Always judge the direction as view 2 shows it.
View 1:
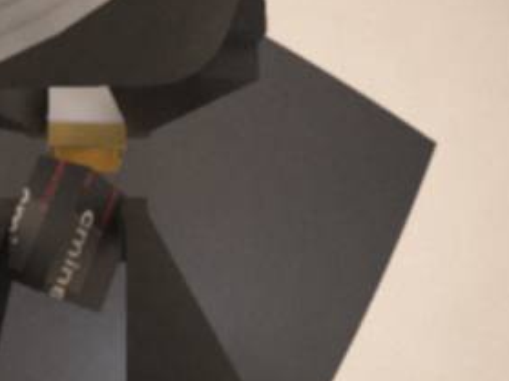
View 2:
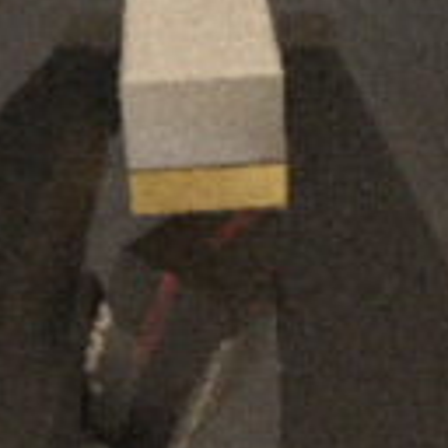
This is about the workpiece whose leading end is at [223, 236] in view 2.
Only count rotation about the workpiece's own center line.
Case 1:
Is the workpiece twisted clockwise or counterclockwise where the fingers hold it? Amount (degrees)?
clockwise, 26°

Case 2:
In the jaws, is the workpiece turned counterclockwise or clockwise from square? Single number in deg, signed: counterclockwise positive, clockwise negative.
-26
